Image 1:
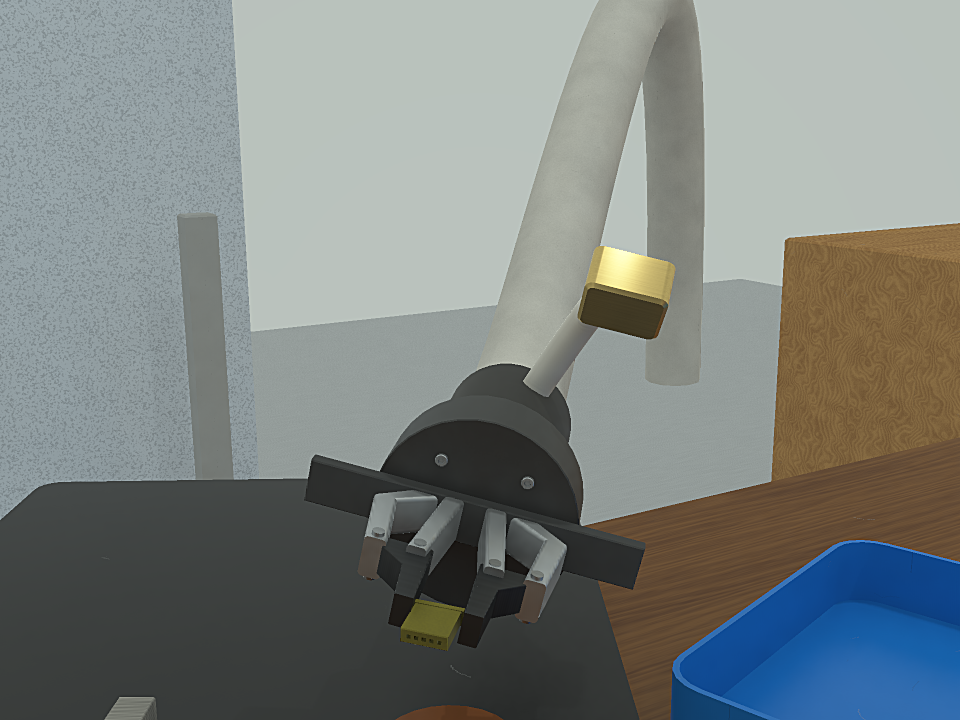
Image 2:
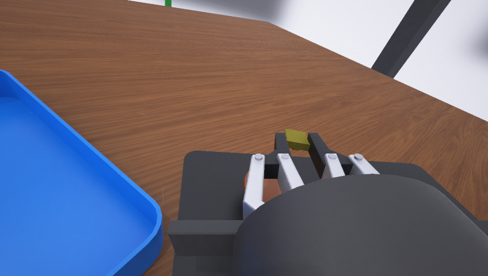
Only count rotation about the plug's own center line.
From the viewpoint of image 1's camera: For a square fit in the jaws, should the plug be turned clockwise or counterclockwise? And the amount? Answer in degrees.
clockwise, 8.4°
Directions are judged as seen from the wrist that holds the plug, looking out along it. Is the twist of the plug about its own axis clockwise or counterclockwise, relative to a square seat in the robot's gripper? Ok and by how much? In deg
clockwise, 8.4°
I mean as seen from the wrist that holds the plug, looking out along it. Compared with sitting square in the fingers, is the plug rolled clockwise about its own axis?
yes
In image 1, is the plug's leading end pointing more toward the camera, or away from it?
toward
